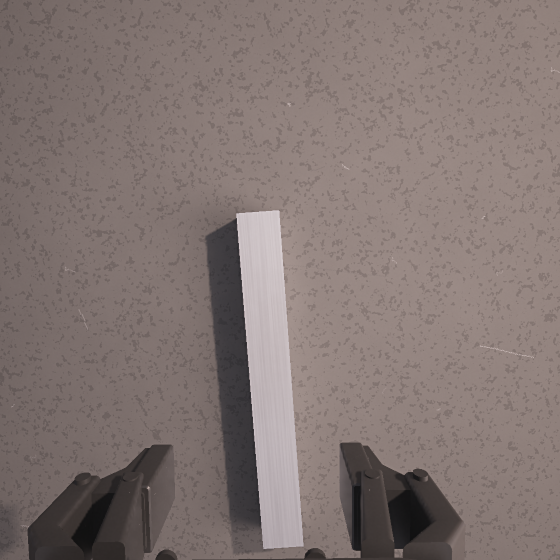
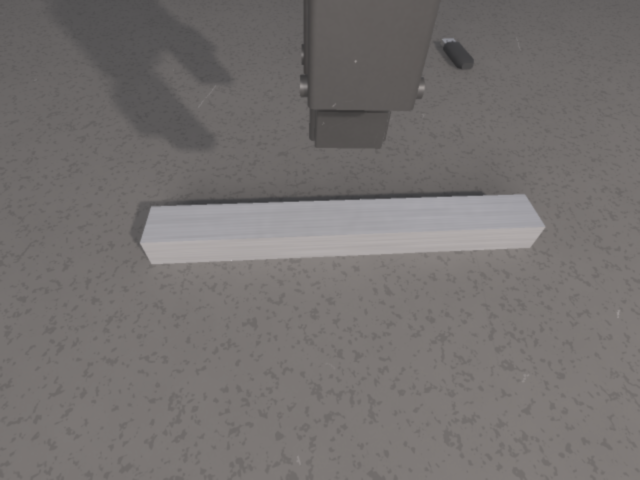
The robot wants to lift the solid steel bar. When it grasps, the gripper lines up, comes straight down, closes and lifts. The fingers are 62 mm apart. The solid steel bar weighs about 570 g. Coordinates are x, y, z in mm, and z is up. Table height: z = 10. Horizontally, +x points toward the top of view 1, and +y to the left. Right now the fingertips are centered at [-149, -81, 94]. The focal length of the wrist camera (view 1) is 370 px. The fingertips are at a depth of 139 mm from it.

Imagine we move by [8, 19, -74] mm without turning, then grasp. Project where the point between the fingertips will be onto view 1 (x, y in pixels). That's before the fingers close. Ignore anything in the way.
[232, 382]

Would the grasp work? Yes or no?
No

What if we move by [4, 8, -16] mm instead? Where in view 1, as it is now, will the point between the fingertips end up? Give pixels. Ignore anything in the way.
[241, 440]

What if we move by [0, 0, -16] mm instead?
[259, 448]

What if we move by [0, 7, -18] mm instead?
[242, 446]

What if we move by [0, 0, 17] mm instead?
[253, 501]

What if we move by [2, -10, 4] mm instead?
[284, 471]

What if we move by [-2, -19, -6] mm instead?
[305, 467]

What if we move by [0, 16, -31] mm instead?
[226, 431]

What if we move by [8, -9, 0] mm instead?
[280, 450]
